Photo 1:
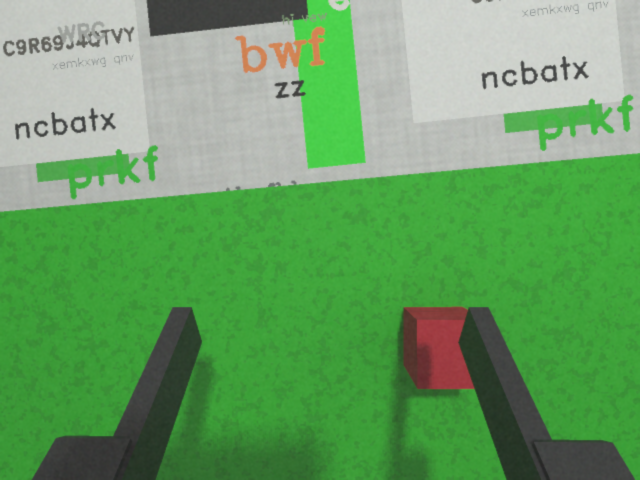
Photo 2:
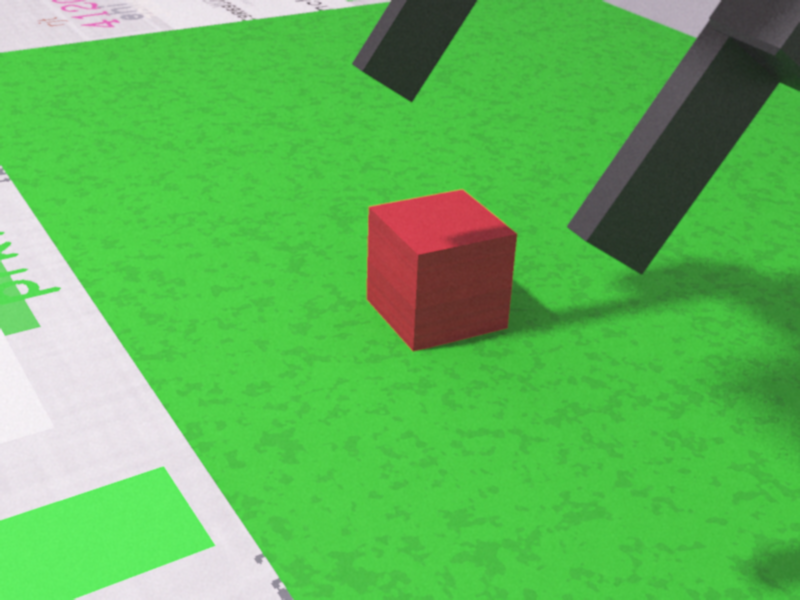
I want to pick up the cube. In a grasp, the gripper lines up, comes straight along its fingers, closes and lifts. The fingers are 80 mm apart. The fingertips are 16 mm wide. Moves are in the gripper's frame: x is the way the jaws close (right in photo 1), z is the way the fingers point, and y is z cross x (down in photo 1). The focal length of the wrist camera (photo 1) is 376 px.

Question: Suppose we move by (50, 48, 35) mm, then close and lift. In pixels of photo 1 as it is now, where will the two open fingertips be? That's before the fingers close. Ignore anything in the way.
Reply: (350, 338) and (530, 338)

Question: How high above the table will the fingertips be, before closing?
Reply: 14 mm

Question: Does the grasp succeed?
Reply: Yes.

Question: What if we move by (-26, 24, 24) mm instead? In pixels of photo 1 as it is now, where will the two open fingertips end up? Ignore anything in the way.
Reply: (161, 320) and (364, 320)

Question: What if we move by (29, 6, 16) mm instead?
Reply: (297, 301) and (531, 301)

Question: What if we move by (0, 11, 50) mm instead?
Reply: (235, 253) and (423, 252)

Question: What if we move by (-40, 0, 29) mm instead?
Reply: (111, 264) and (327, 263)

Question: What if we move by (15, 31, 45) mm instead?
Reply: (272, 295) and (452, 294)

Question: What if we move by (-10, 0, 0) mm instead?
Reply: (165, 324) and (430, 324)
